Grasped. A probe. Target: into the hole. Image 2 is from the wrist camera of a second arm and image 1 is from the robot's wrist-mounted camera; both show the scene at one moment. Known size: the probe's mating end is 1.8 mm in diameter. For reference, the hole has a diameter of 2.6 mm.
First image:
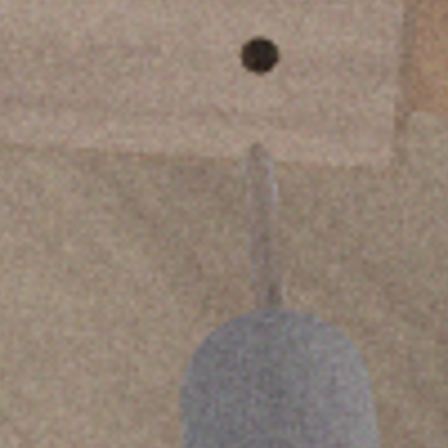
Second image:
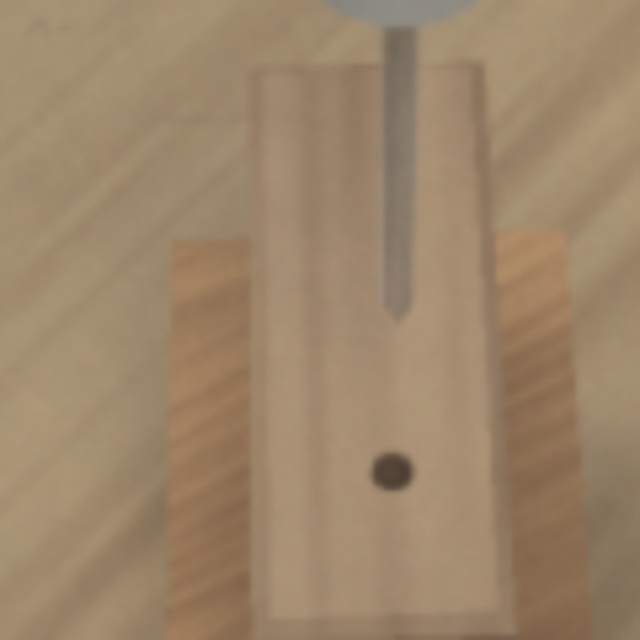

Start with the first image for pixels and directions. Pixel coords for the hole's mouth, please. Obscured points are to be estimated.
[259, 56]
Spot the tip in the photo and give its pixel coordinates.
[256, 143]
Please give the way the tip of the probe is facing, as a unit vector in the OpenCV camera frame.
[-0.04, -0.32, 0.95]
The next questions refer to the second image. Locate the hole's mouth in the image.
[392, 471]
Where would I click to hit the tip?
[398, 322]
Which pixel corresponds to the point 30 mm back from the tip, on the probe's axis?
[400, 35]
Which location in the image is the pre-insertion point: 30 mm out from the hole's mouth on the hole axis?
[391, 204]
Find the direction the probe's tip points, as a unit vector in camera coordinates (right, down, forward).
[-0.05, 0.56, 0.83]
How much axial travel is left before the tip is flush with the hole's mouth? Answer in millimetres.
17.6 mm
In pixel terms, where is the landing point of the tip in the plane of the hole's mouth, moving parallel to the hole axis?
[398, 471]
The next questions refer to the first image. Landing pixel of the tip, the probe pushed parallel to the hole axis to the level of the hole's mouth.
[260, 51]
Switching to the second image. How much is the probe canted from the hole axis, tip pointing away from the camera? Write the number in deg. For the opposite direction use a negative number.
2.4
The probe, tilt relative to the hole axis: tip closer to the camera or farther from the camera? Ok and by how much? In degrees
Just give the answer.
farther, 2.4°
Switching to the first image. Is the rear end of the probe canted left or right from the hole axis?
right
